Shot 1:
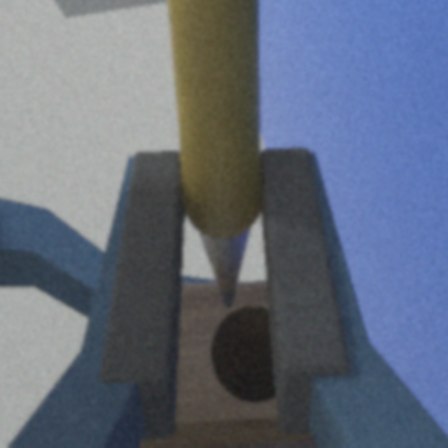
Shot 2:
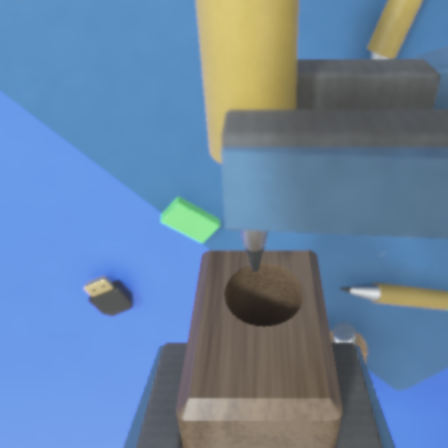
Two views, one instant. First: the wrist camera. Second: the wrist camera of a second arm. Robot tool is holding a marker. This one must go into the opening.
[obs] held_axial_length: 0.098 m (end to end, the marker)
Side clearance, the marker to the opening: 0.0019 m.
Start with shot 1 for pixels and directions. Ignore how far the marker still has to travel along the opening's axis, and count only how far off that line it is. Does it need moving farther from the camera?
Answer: No.
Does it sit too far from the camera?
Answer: Yes.
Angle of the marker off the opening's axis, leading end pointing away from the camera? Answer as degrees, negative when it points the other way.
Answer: -1
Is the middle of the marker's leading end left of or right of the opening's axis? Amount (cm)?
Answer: Left, 0.47 cm
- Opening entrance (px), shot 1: [254, 350]
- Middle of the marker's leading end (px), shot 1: [228, 305]
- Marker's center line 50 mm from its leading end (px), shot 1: [218, 103]
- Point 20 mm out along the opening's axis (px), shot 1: [253, 286]
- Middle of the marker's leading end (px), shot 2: [255, 269]
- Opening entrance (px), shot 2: [263, 292]
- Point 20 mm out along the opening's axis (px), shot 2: [264, 221]
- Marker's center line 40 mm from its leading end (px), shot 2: [249, 71]
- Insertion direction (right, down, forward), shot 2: [0.00, 0.85, 0.52]
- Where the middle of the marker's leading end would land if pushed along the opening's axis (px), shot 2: [255, 310]
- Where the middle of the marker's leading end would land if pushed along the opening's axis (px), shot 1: [230, 342]
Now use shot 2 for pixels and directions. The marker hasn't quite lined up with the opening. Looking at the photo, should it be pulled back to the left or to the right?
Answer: It should be pulled back to the right.
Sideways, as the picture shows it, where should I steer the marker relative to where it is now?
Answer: Further right
